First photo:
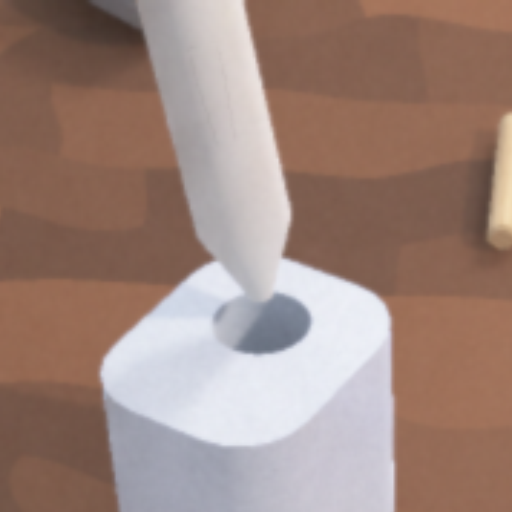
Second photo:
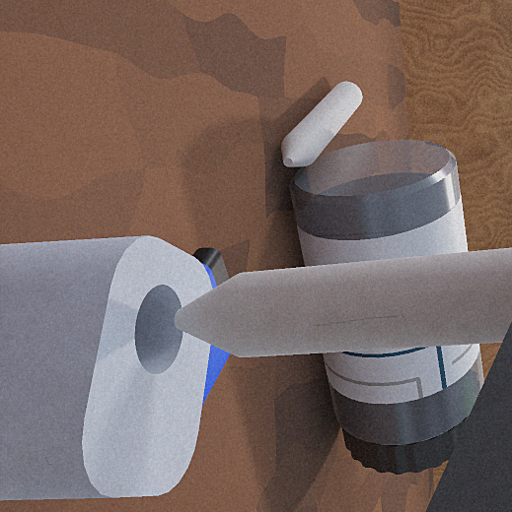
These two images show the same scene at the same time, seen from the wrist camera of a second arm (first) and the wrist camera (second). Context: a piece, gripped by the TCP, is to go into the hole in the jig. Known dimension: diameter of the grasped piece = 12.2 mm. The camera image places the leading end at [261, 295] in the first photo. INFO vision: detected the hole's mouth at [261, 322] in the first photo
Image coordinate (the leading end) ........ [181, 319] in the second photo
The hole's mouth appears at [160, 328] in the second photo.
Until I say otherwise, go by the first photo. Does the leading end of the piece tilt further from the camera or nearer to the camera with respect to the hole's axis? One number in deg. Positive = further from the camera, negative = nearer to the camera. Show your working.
Leading end at [261, 295]
30 mm back along its center line: [210, 89]
If it were straight, that would be at [247, 96]
The difference has a component of 12.7 px further from the camera
At about 4.62 px/mm, that's 12.7 / 4.62 = 2.7 mm
Its tail end leans asin(2.7 / 30) = 5° that way, so its leading end points nearer to the camera
Answer: -5
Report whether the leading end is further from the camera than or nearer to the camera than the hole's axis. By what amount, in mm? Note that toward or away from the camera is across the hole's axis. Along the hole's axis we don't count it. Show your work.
The first photo: leading end at [261, 295], hole at [261, 322]
The second photo: leading end at [181, 319], hole at [160, 328]
Let g be the gap along the axis, d the offset away from the first photo's camera, and s the offset to the right in the first photo
s ≈ 0.2 mm
In the first photo it looks 3.5 mm out along the axis: 0.79 g + 0.62 d = 3.5
In the second photo it looks -1.3 mm across the axis (down is positive): -0.9 d - 0.43 s = -1.3
Solving: g = 3.4 mm, d = 1.3 mm
Answer: Further, 1.3 mm
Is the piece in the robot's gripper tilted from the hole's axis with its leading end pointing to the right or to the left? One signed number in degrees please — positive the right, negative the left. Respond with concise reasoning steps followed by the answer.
Leading end at [261, 295]
30 mm back along its center line: [210, 89]
If it were straight, that would be at [247, 96]
The difference has a component of 35.7 px to the left
At about 8.26 px/mm, that's 35.7 / 8.26 = 4.3 mm
Its tail end leans asin(4.3 / 30) = 8° that way, so its leading end points to the right
Answer: 8
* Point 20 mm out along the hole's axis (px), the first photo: [252, 195]
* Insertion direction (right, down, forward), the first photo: [0.04, 0.68, 0.73]
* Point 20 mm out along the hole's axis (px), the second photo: [288, 322]
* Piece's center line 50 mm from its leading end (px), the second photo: [498, 295]
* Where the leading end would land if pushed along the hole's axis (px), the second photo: [159, 320]
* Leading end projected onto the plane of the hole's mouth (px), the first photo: [262, 316]
